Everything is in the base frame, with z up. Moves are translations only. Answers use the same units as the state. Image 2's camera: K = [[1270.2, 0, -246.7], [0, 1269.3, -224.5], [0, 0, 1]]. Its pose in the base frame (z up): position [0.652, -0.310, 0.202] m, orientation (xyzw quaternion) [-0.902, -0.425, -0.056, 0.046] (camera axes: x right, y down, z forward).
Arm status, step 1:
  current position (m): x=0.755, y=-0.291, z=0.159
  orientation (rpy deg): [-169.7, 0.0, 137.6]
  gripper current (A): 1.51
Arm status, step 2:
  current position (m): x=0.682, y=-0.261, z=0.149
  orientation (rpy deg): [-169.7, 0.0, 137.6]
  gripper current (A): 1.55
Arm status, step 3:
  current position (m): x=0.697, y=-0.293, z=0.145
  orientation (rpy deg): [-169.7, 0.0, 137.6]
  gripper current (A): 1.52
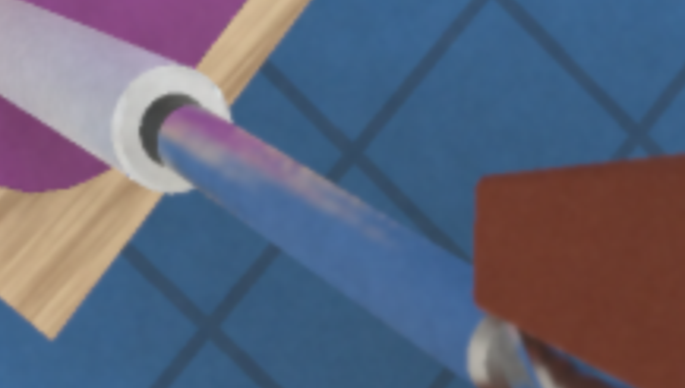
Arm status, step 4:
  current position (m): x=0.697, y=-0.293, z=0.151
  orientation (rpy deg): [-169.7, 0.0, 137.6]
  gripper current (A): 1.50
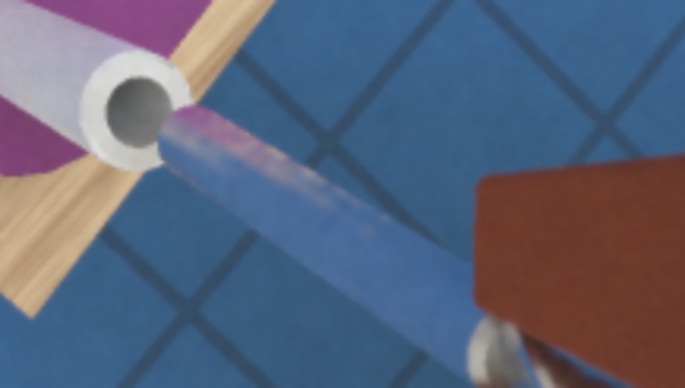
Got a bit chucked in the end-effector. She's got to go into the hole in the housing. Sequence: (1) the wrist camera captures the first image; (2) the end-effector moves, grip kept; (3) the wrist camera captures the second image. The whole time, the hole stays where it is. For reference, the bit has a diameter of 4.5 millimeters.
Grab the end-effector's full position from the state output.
x=0.697, y=-0.293, z=0.151
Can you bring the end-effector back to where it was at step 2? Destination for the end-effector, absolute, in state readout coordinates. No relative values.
x=0.682, y=-0.261, z=0.149
